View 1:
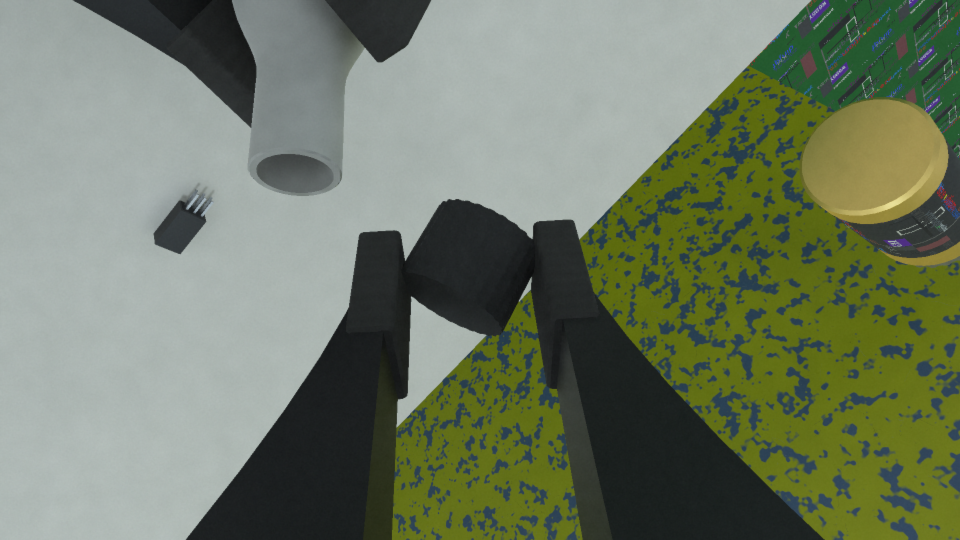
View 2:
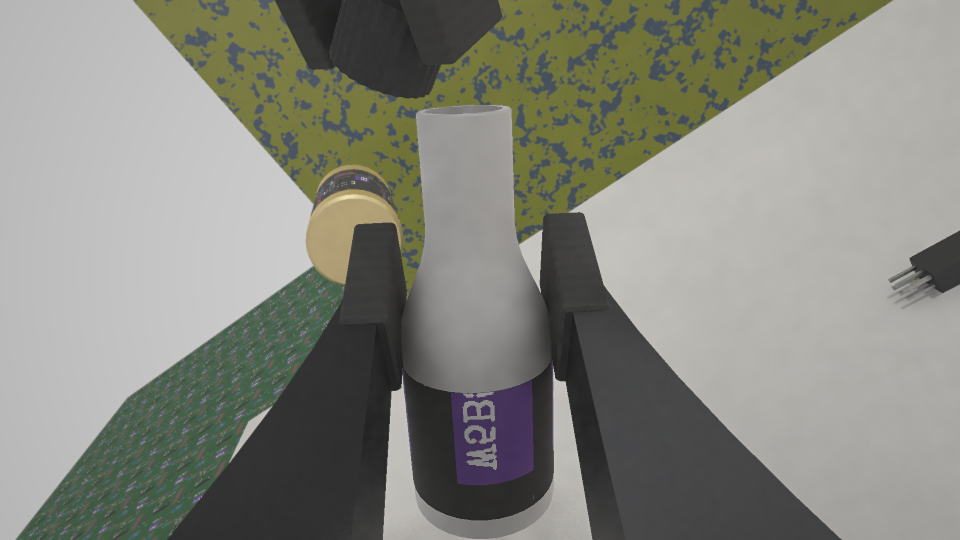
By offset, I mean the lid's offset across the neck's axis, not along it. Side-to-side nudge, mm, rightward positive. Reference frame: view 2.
13.0 mm
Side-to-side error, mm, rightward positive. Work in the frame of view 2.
-13.0 mm
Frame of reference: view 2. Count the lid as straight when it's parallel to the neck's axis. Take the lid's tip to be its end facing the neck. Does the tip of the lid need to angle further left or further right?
Further right
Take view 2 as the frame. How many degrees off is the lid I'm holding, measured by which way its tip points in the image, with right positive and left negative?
-23°
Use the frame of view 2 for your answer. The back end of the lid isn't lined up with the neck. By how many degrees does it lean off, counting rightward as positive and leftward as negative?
+23°
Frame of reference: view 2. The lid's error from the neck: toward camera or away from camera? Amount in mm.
Away from camera, 30.7 mm.
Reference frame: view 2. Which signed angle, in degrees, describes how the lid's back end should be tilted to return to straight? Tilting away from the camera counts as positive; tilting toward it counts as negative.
+21°
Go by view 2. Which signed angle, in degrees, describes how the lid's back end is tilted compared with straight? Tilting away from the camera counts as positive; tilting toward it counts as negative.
-21°
